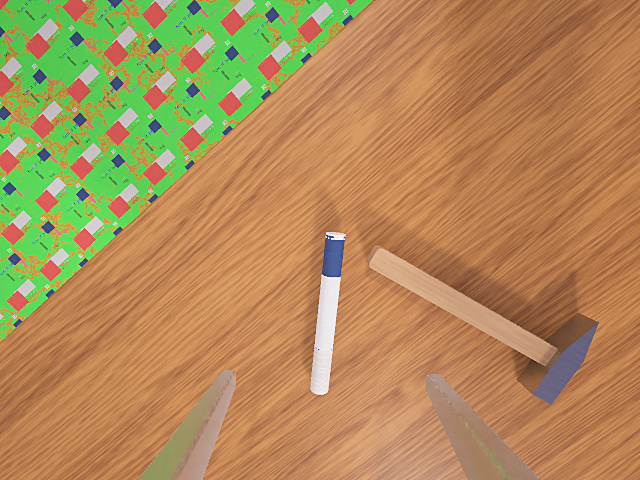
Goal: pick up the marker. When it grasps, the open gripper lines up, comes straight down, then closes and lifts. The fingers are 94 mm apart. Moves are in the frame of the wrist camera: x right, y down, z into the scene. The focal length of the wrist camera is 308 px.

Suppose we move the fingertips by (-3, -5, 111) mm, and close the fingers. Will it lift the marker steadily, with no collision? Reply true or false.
true

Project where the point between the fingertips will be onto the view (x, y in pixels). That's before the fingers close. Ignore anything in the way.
(323, 314)

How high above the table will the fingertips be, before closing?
8 mm
